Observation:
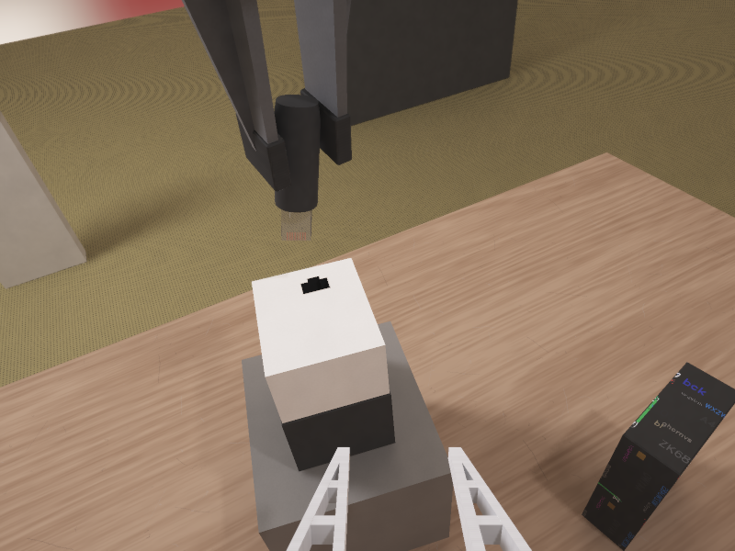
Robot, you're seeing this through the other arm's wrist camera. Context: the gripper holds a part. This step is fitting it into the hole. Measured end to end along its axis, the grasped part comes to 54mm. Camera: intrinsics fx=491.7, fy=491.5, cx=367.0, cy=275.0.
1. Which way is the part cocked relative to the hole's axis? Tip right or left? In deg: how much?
11° left
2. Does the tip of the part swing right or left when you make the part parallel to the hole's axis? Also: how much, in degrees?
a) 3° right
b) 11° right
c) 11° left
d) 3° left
b
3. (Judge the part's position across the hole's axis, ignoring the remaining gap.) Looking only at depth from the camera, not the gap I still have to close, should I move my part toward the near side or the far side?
Toward the far side.
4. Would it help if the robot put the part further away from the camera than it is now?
Yes
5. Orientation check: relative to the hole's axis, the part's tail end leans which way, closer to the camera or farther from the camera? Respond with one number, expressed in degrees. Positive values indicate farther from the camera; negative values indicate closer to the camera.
3
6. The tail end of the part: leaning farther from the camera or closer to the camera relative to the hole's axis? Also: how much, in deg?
3° farther
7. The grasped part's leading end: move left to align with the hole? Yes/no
no
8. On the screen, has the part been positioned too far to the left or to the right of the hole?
It has been positioned too far to the left.
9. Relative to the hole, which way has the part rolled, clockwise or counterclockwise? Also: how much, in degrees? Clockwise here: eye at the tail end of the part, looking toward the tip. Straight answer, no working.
7° clockwise
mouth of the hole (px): (315, 285)
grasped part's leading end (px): (296, 236)
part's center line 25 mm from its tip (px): (296, 179)
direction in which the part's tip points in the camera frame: [-0.09, 0.79, 0.60]
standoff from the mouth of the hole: 30 mm
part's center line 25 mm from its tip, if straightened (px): (283, 182)
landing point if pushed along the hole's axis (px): (308, 289)
